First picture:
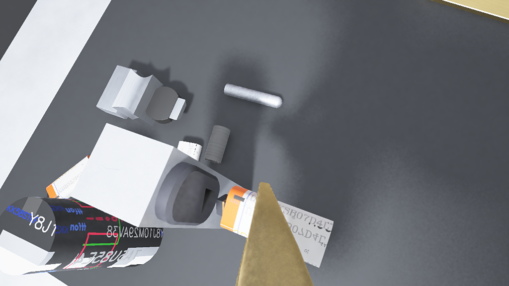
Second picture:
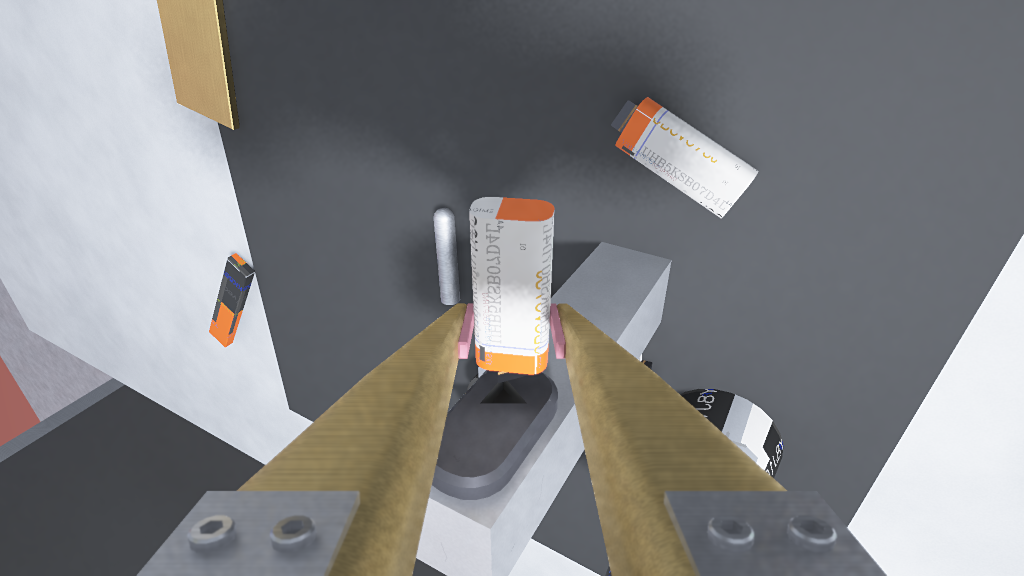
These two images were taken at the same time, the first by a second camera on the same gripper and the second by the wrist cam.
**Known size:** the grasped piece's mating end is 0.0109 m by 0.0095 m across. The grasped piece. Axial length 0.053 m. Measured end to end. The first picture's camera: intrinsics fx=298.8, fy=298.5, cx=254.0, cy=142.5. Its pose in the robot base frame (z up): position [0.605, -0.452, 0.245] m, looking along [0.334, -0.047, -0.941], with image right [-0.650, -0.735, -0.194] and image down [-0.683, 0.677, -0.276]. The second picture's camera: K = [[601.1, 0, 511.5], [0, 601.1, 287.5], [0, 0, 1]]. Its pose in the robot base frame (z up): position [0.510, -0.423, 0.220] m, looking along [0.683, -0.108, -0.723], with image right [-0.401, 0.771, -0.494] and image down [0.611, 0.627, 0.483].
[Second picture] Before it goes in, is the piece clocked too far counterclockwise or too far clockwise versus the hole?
counterclockwise
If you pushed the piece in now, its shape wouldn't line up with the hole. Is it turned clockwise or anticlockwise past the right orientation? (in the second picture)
It's turned anticlockwise past it.
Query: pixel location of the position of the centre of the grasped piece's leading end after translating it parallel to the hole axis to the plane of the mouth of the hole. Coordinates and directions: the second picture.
[512, 383]
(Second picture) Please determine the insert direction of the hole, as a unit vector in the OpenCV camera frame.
[0.00, 0.83, 0.56]
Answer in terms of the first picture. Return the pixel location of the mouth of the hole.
[207, 197]
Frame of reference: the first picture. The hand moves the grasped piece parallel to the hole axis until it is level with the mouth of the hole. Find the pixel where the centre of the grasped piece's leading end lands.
[210, 198]
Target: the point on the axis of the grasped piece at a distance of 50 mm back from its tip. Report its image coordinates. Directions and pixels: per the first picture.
[319, 241]
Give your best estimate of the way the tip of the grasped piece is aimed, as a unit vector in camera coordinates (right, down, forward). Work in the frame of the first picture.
[-0.92, -0.29, 0.27]
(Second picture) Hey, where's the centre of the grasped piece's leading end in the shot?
[512, 372]
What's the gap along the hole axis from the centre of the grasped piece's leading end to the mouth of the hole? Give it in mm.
5 mm
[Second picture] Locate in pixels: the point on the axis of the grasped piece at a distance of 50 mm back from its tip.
[512, 219]
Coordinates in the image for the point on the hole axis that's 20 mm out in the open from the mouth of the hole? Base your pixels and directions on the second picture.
[502, 340]
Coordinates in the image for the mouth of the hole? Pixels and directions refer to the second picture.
[503, 393]
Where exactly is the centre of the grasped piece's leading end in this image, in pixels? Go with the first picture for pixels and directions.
[219, 202]
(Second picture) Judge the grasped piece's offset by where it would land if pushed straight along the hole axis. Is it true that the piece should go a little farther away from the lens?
No
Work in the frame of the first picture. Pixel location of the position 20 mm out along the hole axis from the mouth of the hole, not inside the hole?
[245, 212]
